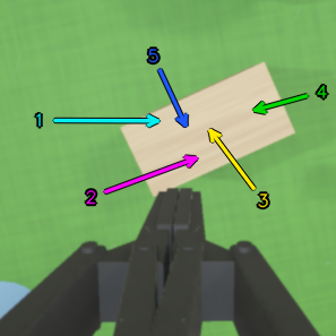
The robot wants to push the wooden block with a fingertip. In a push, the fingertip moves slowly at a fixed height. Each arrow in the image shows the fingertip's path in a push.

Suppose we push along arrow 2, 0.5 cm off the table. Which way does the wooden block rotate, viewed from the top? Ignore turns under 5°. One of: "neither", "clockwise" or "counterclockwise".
counterclockwise
